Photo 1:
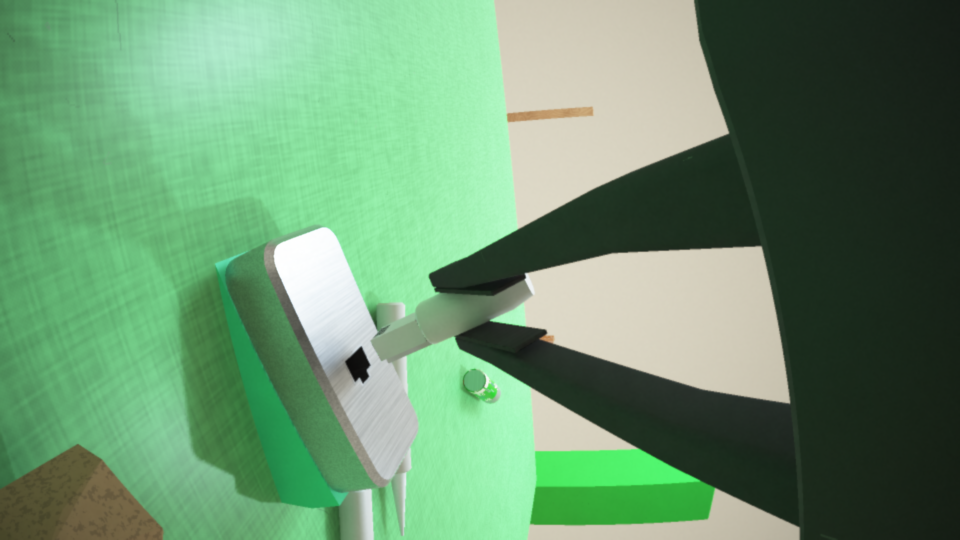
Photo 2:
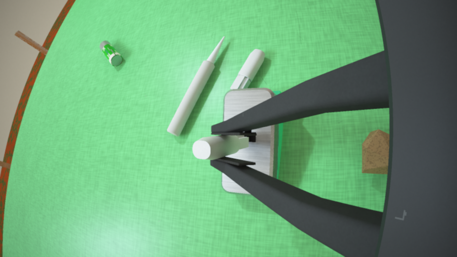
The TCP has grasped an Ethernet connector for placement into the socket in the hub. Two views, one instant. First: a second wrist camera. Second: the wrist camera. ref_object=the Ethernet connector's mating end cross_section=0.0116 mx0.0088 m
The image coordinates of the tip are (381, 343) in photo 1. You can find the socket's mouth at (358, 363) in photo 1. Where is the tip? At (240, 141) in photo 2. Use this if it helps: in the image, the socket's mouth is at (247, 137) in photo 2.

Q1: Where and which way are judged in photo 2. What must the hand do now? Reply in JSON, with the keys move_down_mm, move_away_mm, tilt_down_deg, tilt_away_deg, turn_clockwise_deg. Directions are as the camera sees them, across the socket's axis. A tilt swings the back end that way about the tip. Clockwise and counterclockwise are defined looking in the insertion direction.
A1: {"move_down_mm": -3.1, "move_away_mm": -1.9, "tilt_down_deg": -5, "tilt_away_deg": -6, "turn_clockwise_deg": 0}
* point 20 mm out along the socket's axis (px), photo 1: (417, 346)
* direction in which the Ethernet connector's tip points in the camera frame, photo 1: [-0.89, 0.42, 0.19]
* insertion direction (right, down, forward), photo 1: [-0.91, 0.32, 0.27]
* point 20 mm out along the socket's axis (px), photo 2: (237, 136)
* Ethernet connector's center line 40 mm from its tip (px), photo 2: (207, 148)
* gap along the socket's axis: 8.9 mm
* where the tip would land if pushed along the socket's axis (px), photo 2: (245, 141)
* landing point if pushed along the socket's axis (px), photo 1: (356, 351)
